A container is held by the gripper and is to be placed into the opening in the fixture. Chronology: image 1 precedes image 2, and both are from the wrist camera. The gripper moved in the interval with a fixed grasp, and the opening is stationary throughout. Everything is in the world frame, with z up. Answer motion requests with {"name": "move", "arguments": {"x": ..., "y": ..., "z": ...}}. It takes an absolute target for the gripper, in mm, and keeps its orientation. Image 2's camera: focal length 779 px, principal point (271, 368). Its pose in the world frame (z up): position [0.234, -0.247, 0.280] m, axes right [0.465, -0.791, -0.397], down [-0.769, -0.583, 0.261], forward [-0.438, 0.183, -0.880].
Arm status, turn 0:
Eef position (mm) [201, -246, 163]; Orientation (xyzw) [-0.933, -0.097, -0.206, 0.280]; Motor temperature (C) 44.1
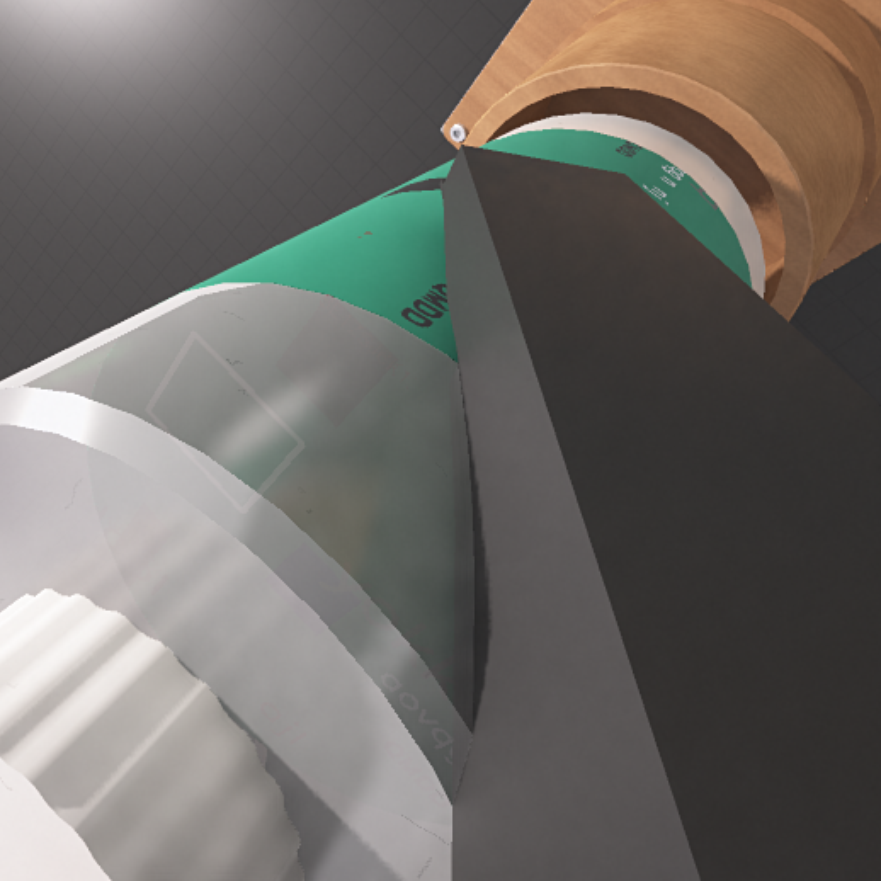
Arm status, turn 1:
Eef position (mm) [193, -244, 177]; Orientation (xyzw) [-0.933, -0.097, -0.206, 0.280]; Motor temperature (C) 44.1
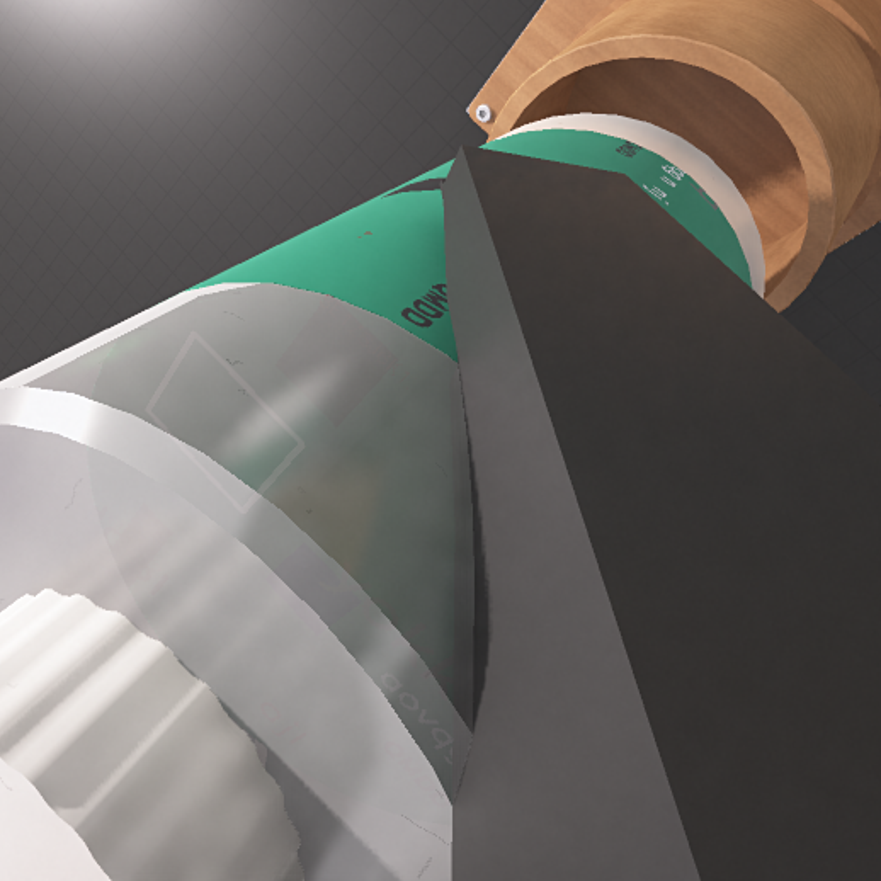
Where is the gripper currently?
[193, -244, 177]
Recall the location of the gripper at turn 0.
[201, -246, 163]
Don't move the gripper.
{"name": "move", "arguments": {"x": 193, "y": -244, "z": 177}}
